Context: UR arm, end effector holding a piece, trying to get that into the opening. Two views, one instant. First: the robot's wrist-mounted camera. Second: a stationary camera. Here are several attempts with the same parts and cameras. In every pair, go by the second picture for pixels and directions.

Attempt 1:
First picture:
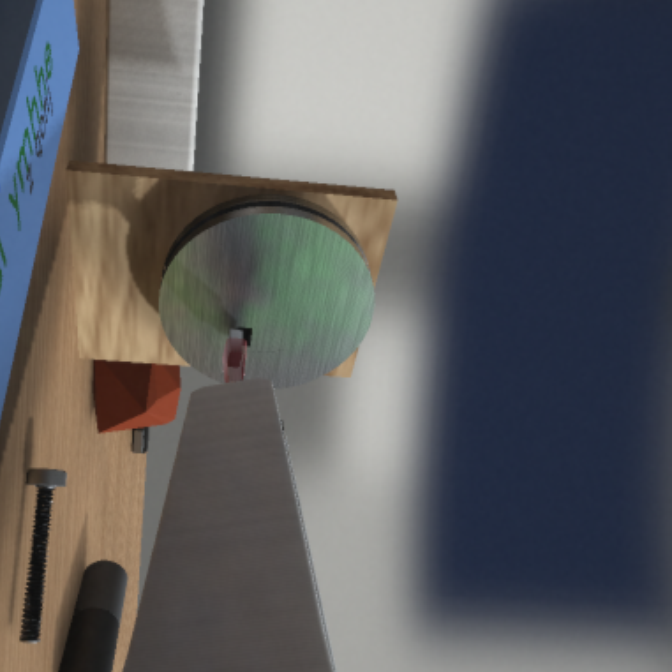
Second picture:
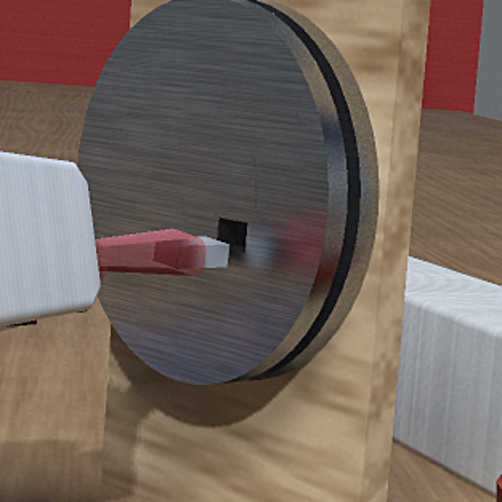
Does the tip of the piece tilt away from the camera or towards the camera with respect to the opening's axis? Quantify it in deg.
0°
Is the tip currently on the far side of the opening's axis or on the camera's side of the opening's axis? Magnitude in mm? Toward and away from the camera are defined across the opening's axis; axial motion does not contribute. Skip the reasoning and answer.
Far side, 1.3 mm
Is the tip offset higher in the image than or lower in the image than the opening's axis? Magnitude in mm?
Lower, 2.1 mm
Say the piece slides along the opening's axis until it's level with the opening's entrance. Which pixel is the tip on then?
[225, 251]

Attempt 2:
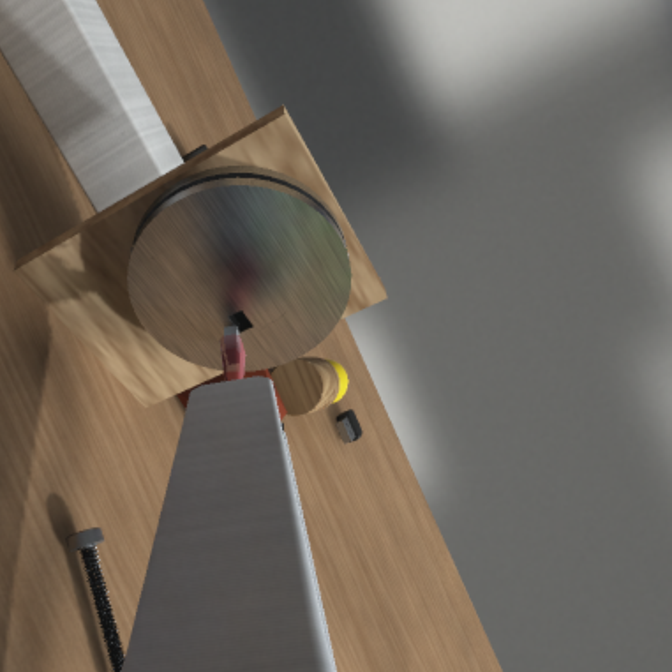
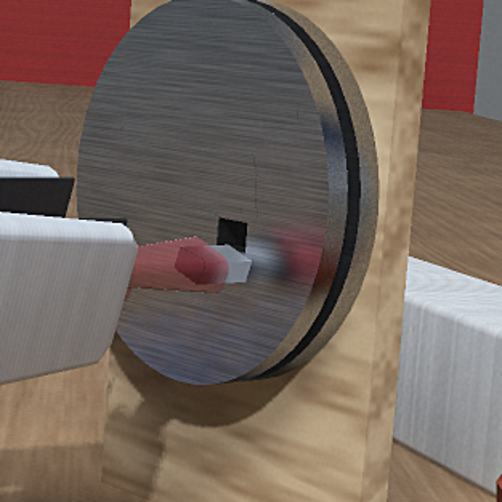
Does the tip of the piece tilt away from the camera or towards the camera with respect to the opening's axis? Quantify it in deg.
Away, 1°
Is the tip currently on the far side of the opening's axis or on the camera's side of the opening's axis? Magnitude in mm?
Camera's side, 1.3 mm
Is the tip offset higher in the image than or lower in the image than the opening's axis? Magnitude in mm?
Lower, 3.7 mm
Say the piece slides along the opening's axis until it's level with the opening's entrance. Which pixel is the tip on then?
[239, 263]

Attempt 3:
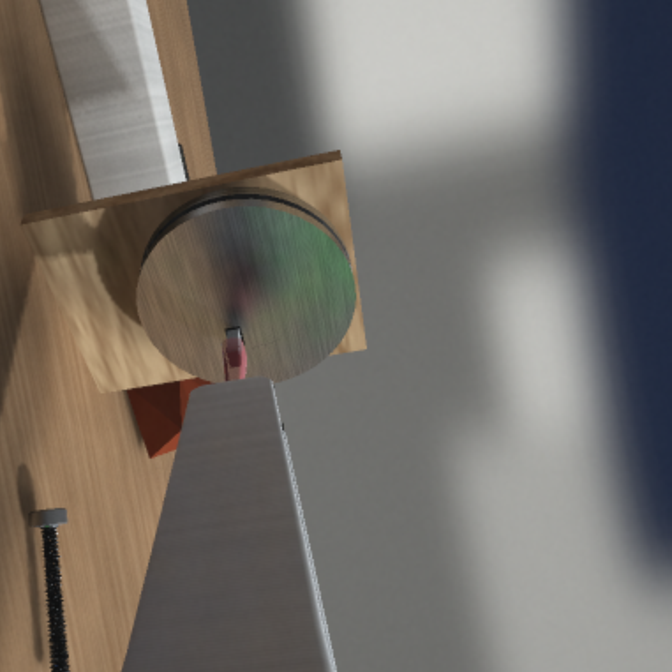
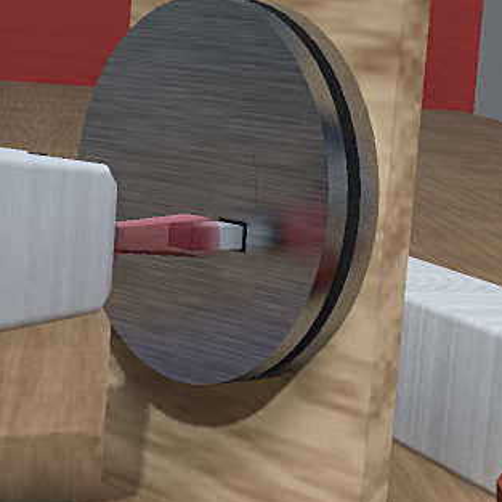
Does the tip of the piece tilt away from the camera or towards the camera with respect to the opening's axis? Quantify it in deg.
0°
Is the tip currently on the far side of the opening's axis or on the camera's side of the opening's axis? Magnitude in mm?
0.0 mm
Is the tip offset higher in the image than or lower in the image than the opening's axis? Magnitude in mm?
0.0 mm
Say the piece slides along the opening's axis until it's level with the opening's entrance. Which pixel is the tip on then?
[231, 235]

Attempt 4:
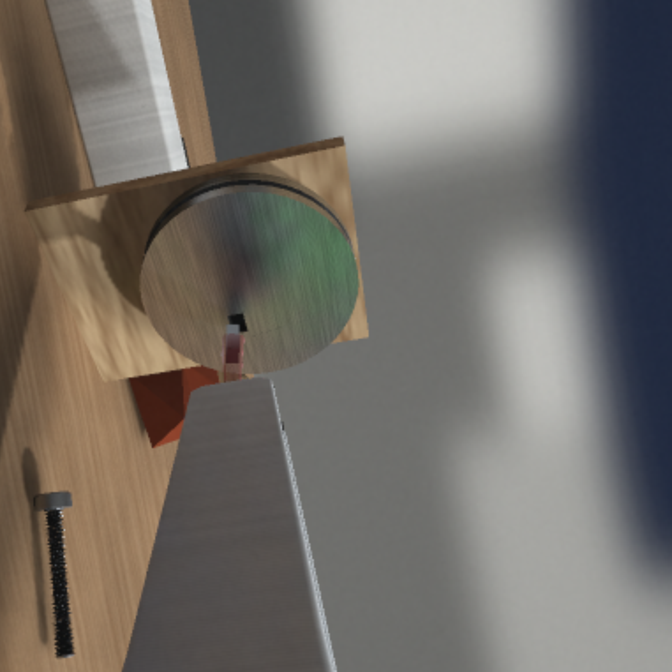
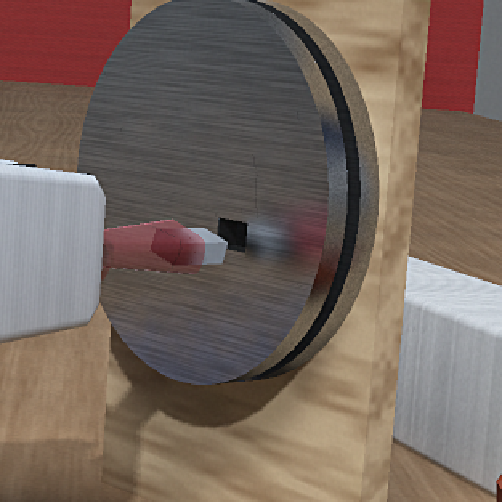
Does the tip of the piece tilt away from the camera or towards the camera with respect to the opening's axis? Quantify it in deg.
Away, 3°
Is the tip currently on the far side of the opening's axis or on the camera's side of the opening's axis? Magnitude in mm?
Far side, 0.2 mm
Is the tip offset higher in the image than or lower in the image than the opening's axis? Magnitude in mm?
Lower, 1.3 mm
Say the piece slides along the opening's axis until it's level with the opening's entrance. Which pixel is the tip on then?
[231, 244]

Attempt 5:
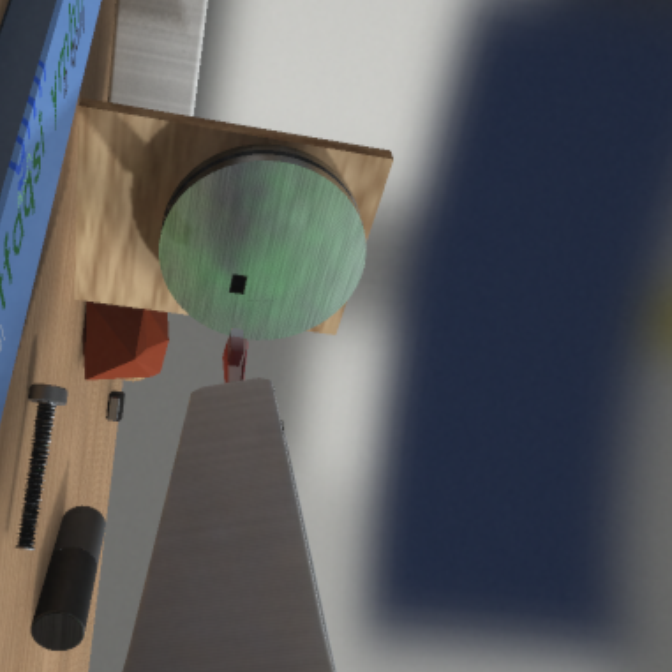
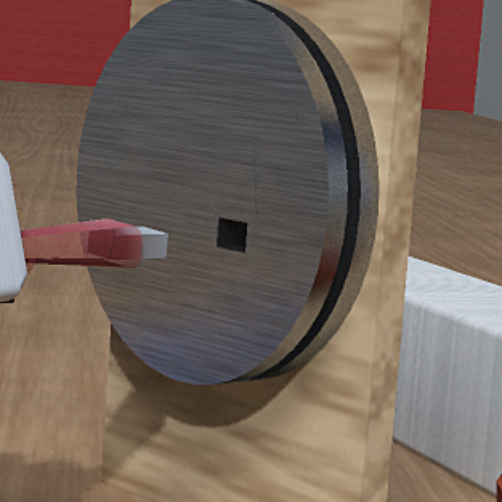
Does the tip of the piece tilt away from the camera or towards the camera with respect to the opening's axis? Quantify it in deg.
Away, 1°
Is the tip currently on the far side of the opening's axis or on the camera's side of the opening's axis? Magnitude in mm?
Camera's side, 4.1 mm
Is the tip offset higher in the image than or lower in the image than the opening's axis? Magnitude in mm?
Lower, 0.6 mm
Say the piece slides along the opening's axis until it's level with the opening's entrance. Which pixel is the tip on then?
[252, 238]
